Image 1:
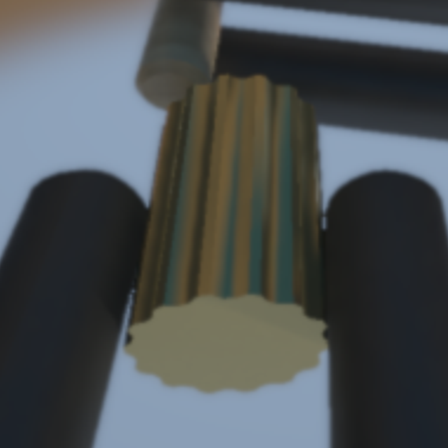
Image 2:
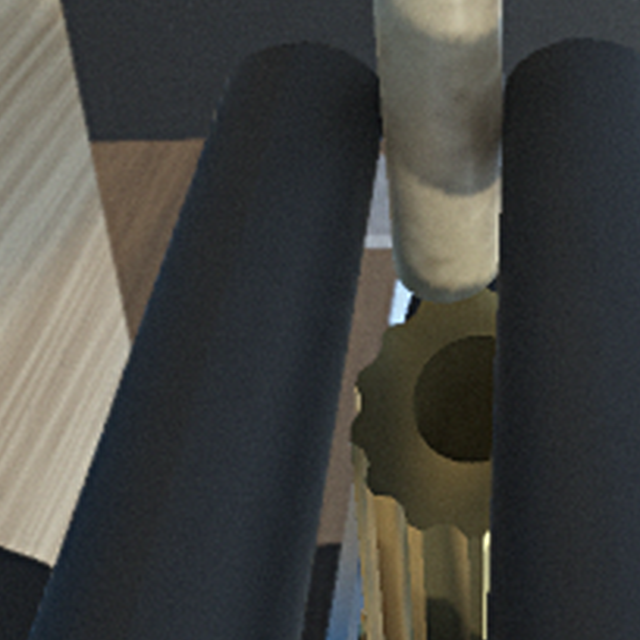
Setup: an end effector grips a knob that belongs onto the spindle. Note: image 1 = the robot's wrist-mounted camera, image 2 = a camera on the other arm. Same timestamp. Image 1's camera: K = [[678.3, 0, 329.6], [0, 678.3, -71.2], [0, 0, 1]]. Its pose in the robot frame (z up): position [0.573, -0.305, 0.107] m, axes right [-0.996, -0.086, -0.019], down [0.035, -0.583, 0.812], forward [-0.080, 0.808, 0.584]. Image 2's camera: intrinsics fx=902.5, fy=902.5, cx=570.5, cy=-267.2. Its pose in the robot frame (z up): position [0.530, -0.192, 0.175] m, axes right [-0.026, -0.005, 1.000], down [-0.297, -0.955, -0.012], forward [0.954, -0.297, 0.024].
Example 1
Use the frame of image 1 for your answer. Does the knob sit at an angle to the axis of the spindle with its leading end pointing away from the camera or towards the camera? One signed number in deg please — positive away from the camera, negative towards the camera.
1

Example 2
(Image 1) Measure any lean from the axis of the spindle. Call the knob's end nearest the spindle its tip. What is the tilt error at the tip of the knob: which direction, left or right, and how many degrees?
Left, 2°

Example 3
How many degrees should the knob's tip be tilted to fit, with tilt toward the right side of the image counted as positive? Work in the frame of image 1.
2°

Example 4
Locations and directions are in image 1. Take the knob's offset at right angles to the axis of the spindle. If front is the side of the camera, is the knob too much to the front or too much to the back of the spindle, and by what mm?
Too much to the back, 0.9 mm.

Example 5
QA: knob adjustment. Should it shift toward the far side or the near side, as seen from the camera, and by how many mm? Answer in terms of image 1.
Near side, 0.9 mm

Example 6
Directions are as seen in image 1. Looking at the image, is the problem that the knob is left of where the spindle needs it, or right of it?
It's right of it.
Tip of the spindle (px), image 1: (170, 93)
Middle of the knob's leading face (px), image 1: (241, 128)
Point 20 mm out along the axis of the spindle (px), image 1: (131, 264)
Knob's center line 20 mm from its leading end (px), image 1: (230, 311)
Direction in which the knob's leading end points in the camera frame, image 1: [-0.06, -0.56, 0.82]
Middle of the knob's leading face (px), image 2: (476, 395)
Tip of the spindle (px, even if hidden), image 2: (450, 260)
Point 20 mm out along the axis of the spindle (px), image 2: (457, 429)
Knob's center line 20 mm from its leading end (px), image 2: (479, 578)
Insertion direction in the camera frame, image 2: [0.02, -0.93, -0.36]
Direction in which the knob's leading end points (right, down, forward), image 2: [0.02, -0.95, -0.32]
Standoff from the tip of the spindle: 3.0 mm
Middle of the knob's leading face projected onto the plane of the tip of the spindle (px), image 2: (475, 366)
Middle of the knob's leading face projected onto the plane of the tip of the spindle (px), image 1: (243, 107)

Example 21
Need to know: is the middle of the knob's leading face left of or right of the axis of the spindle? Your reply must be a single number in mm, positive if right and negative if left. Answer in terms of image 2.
1.5

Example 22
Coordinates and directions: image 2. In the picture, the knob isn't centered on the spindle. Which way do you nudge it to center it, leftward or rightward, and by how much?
Leftward, 1.5 mm
